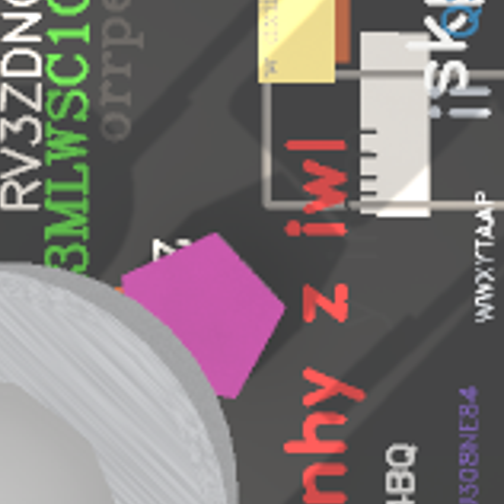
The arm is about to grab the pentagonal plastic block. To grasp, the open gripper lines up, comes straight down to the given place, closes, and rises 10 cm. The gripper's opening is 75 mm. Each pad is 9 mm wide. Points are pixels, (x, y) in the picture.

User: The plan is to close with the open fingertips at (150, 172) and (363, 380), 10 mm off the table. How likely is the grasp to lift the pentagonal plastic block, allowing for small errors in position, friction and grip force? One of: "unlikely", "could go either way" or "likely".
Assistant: likely
